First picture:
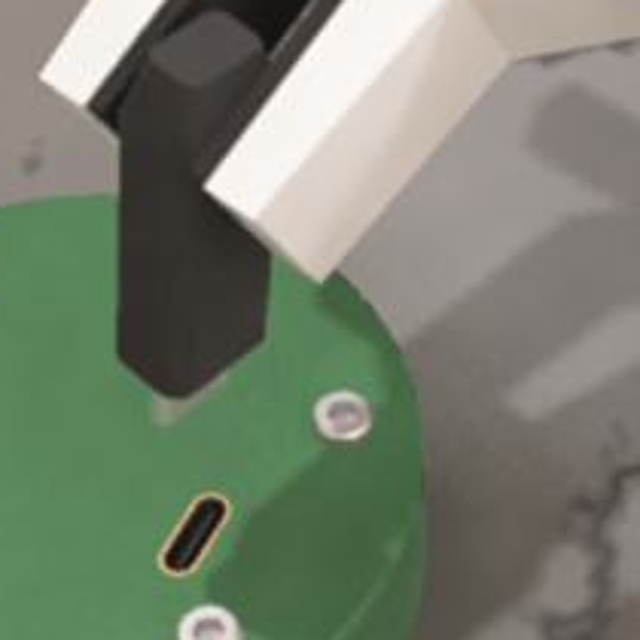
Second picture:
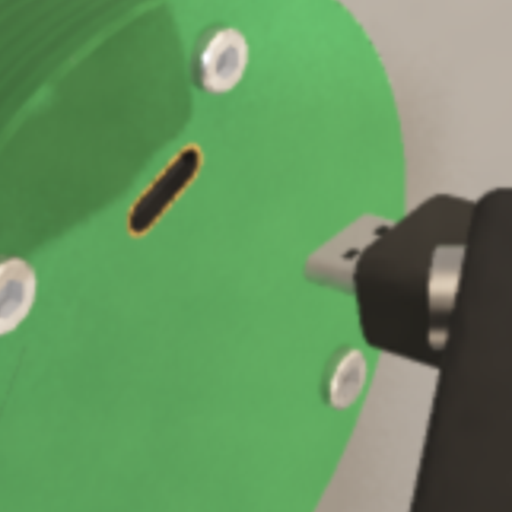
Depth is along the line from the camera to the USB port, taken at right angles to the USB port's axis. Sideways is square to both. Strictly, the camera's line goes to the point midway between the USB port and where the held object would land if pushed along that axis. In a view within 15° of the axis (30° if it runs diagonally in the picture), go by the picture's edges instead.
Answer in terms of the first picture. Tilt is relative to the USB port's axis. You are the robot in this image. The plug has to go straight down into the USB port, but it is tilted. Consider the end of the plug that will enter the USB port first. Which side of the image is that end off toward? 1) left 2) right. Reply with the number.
1

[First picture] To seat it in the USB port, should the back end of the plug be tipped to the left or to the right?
left

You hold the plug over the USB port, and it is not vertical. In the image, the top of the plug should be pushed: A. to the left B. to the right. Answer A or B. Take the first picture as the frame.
A

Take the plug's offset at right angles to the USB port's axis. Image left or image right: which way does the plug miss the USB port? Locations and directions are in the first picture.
Image right

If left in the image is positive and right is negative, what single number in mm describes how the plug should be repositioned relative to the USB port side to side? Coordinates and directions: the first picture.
+0.9 mm

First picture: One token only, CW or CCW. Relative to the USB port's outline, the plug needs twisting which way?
CCW

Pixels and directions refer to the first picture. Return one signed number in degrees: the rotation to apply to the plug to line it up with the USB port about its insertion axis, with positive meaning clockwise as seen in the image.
-17.0

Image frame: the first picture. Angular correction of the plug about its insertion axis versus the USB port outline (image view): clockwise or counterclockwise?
counterclockwise
